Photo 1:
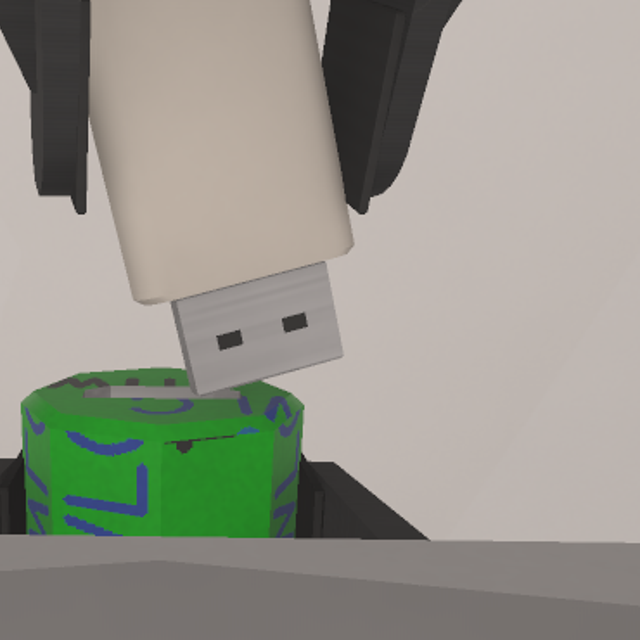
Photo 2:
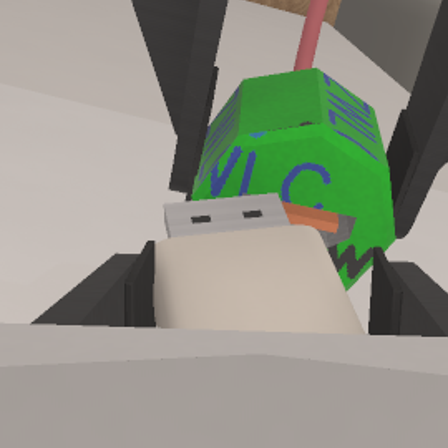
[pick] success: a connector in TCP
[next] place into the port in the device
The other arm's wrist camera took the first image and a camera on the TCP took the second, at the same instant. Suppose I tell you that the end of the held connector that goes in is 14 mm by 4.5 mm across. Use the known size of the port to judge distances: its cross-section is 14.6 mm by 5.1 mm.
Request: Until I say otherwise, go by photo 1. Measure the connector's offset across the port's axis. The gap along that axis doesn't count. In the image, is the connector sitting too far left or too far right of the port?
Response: Right
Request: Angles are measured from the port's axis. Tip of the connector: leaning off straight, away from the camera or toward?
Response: Toward
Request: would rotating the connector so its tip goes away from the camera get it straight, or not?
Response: yes
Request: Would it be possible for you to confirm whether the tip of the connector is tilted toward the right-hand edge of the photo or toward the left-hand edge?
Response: It is tilted toward the right-hand edge.
